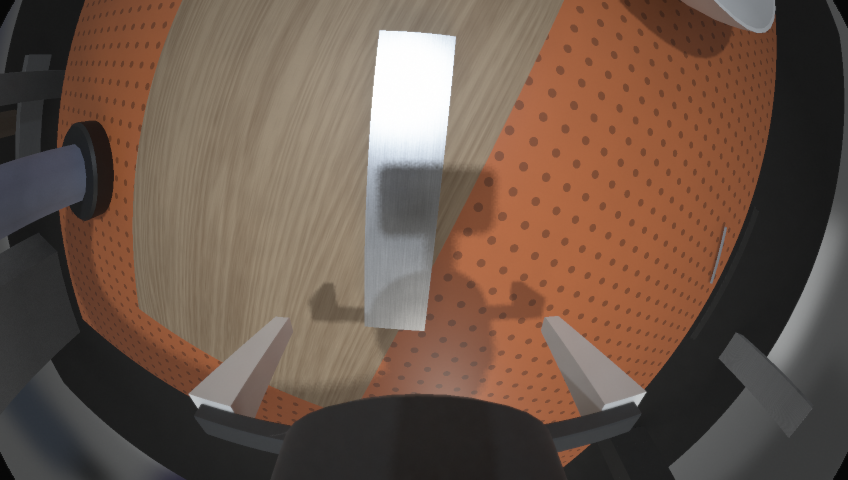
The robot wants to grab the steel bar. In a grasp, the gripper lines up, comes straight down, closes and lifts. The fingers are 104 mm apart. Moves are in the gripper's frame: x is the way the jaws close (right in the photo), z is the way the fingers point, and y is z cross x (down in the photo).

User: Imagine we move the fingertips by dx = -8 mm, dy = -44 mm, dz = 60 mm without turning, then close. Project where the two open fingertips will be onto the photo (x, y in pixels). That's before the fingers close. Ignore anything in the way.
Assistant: (306, 189) and (499, 188)

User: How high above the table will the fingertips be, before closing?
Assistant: 8 mm

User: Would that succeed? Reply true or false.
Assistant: true

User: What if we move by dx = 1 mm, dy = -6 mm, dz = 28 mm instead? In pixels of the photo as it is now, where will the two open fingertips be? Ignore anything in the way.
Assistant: (311, 279) and (526, 279)
